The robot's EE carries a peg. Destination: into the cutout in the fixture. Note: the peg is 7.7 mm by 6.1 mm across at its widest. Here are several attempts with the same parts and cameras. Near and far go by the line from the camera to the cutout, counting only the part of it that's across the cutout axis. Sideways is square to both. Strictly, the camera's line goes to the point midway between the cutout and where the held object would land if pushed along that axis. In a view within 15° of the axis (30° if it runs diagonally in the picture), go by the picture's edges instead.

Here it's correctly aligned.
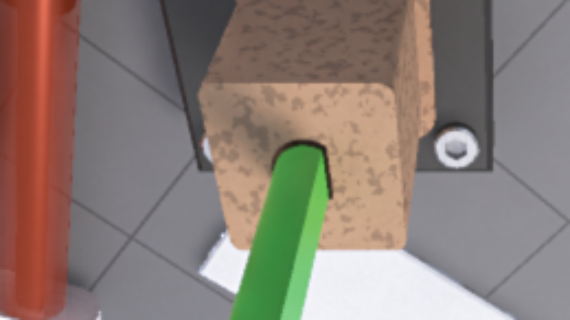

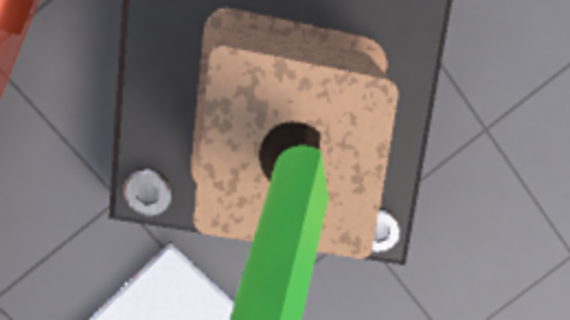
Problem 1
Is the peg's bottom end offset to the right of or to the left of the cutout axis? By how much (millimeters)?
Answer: Right, 1.2 mm

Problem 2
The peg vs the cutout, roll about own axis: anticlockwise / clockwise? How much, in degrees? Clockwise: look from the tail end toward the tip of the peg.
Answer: Anticlockwise, 15°

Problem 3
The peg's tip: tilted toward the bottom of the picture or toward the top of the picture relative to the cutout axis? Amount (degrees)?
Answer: Up, 19°

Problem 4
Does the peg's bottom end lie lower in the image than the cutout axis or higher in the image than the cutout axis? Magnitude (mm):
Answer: Lower, 1.1 mm

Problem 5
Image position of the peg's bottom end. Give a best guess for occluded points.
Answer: (307, 173)

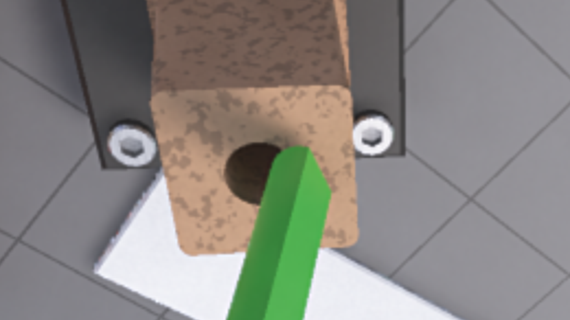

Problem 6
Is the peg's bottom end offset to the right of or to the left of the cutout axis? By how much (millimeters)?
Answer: Right, 5.1 mm

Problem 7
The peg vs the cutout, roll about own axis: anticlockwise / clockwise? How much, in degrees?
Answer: Anticlockwise, 21°

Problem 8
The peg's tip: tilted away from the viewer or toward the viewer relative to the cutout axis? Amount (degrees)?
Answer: Away, 2°

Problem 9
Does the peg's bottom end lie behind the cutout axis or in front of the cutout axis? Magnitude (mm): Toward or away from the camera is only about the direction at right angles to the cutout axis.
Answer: In front, 0.5 mm

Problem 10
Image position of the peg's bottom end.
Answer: (304, 173)
